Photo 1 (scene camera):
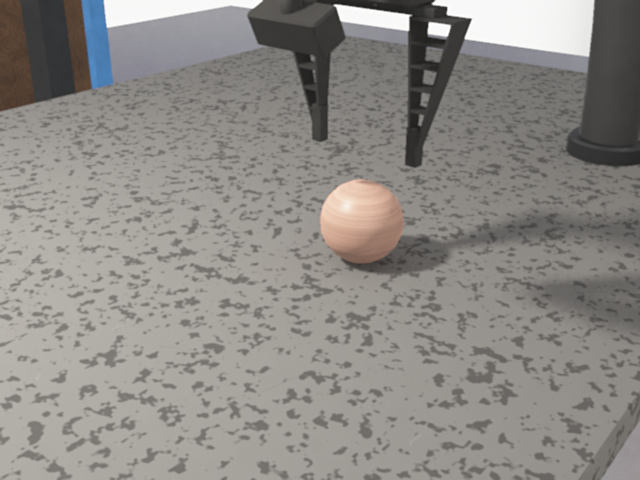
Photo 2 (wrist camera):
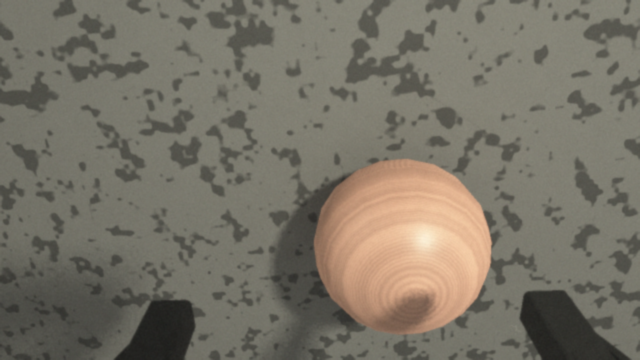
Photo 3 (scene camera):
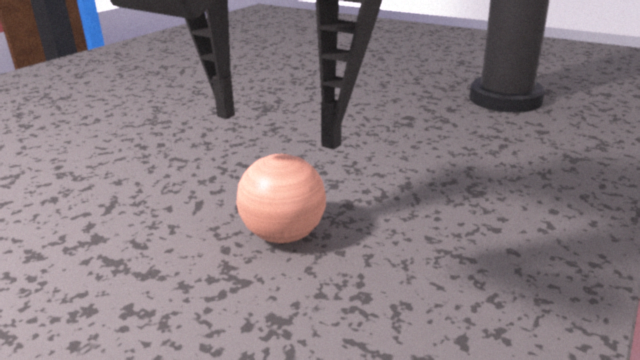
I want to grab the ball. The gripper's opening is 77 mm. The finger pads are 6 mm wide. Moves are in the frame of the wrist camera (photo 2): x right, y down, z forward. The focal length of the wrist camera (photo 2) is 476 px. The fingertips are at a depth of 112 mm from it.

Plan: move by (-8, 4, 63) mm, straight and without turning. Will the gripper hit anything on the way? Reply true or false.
true
